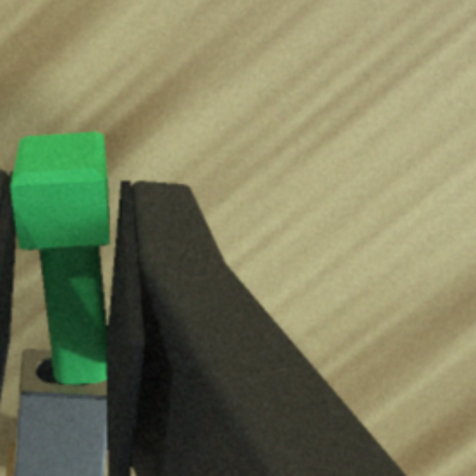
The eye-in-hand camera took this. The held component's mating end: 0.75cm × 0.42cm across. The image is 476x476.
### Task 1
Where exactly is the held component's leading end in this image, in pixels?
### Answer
(82, 371)

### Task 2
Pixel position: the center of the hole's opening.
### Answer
(65, 371)

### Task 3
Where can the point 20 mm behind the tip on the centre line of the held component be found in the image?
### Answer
(68, 237)

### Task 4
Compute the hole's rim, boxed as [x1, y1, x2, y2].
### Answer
[36, 358, 94, 384]

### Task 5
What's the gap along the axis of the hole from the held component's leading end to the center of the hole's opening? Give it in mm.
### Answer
2.4 mm

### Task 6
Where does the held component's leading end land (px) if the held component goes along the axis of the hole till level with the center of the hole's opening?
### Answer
(81, 388)

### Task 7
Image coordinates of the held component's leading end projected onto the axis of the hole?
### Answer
(66, 355)

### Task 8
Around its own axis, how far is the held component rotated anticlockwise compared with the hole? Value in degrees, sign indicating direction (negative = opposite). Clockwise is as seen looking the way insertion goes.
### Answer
-2

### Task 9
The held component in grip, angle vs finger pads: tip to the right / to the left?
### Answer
Right

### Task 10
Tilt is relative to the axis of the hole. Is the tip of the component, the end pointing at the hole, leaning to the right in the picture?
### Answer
Yes

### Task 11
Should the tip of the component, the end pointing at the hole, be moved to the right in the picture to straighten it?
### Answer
No

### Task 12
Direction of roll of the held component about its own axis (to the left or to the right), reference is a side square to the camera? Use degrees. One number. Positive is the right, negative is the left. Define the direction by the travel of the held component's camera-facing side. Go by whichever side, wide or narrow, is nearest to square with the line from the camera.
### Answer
-6

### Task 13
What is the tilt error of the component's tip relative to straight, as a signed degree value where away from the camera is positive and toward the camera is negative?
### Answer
+4°

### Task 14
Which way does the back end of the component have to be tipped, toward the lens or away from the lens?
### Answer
Away from the lens

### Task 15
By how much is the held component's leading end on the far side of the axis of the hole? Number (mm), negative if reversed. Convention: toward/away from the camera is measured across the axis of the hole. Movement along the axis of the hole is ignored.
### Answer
-2.7

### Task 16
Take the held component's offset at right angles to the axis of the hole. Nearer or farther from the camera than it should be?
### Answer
nearer
